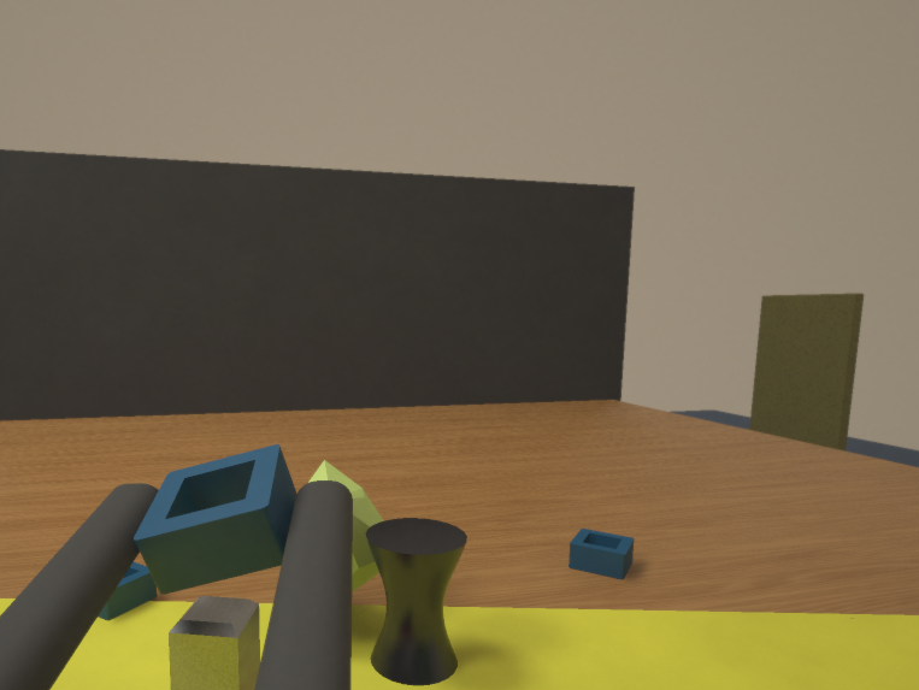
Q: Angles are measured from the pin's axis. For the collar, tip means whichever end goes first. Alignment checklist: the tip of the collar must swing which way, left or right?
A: left
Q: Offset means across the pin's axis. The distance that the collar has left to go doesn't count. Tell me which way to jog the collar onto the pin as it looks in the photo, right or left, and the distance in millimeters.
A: Left, 4 millimeters
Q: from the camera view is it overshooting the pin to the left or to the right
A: to the right
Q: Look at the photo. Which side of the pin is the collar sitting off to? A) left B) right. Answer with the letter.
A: B
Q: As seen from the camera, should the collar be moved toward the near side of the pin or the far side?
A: far
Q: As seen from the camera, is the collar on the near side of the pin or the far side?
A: near
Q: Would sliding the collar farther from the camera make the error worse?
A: No
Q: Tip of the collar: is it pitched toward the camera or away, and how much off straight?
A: Away, 10°
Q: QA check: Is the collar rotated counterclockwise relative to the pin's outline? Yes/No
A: Yes
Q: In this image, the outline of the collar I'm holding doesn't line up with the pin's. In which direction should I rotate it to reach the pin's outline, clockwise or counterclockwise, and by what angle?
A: Clockwise, 8°.
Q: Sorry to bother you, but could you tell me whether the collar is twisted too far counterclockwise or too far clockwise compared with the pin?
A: Counterclockwise
